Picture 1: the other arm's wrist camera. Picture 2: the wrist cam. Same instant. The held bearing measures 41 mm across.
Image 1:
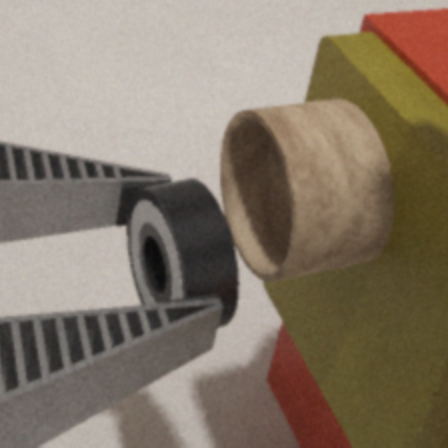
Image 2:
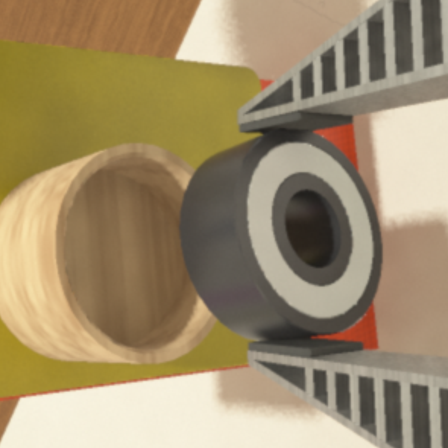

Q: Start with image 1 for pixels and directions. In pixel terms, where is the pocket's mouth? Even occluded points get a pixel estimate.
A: (254, 194)
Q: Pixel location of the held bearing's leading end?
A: (203, 251)
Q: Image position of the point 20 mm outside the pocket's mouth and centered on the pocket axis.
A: (188, 205)
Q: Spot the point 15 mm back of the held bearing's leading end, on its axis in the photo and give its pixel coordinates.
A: (154, 264)
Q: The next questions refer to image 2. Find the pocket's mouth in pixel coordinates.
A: (148, 251)
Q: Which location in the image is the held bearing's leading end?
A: (255, 243)
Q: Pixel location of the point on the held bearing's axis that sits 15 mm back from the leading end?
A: (313, 228)
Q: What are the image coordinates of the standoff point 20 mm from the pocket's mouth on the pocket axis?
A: (215, 241)
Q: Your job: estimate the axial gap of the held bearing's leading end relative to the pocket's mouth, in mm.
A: 12.5 mm
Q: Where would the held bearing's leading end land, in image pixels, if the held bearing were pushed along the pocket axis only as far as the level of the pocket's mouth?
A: (213, 249)
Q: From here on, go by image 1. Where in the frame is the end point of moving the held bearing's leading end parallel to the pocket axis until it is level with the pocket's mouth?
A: (243, 243)
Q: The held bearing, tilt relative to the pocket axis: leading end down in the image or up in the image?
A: up
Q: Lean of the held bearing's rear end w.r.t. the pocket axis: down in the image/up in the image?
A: down
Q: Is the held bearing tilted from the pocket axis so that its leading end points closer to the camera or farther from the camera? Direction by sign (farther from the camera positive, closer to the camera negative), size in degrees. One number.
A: 3
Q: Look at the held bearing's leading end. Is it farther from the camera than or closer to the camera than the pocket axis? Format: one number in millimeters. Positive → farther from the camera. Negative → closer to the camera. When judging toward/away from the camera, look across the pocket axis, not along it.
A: 13.2
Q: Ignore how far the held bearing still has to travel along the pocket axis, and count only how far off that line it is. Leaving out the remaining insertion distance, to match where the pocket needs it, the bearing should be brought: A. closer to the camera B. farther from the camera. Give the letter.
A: A
